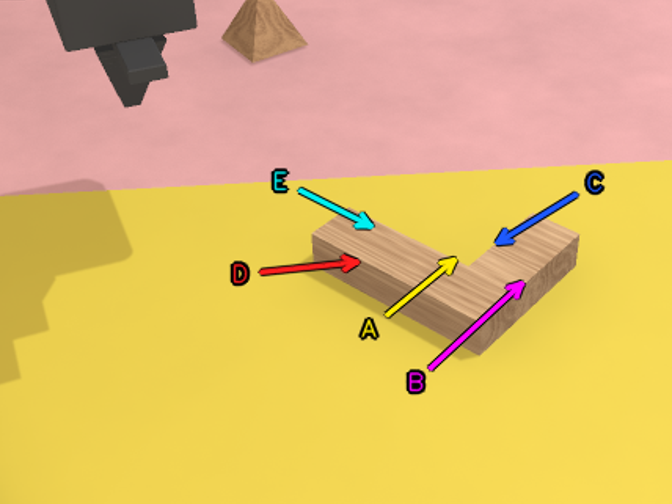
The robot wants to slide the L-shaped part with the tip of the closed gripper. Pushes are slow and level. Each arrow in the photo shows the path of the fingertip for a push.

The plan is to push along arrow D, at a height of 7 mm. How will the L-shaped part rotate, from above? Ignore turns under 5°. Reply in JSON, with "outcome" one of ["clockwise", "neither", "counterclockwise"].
{"outcome": "clockwise"}

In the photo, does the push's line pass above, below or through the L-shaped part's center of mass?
Above it

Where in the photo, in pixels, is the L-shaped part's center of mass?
(450, 273)

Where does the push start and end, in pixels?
From (261, 272) to (356, 262)
